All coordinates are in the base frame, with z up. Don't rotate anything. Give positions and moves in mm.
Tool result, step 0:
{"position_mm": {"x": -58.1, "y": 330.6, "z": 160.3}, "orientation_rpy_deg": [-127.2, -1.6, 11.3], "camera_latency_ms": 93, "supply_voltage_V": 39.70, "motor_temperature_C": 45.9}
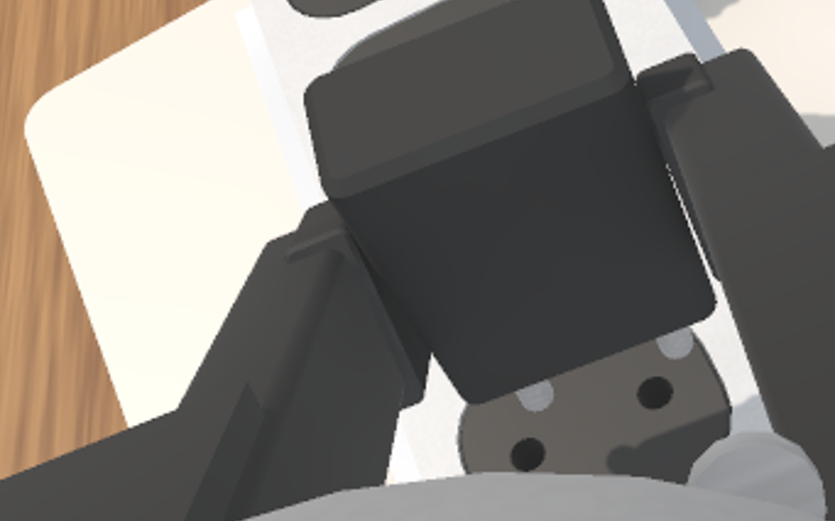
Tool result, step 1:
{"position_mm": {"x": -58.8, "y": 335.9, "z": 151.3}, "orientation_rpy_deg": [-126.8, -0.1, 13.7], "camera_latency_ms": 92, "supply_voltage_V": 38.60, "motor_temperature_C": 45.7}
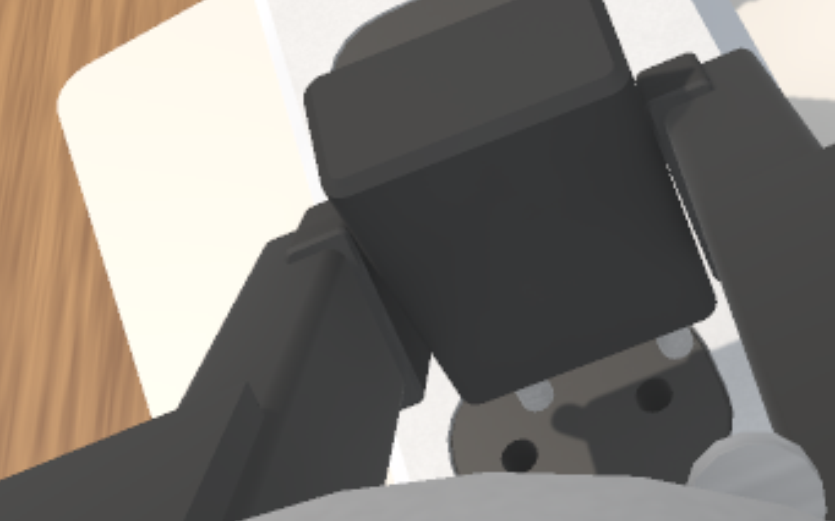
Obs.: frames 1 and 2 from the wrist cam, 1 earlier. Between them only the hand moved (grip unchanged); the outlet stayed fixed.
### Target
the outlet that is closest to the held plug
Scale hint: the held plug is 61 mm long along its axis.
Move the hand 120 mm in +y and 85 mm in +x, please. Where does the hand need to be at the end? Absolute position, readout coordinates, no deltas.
{"x": 26.2, "y": 455.9, "z": 151.3}
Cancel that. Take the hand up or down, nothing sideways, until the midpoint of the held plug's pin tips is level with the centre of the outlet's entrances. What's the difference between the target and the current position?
{"x": 0.0, "y": 0.0, "z": -3.7}
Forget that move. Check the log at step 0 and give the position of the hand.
{"x": -58.1, "y": 330.6, "z": 160.3}
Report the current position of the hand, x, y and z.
{"x": -58.8, "y": 335.9, "z": 151.3}
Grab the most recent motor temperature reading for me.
45.7 C
